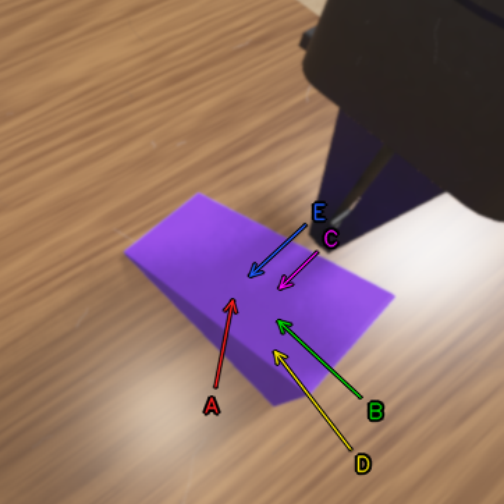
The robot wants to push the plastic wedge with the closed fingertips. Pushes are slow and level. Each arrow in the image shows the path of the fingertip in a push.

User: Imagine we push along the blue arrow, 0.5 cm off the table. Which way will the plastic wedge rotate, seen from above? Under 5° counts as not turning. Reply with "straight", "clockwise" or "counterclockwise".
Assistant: counterclockwise
